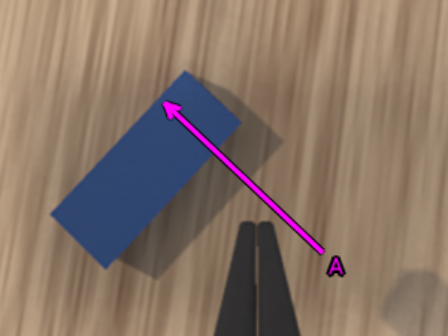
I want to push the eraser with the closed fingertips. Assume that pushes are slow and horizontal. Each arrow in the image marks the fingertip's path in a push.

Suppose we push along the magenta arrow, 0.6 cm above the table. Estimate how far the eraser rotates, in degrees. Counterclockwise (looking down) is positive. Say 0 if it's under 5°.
41
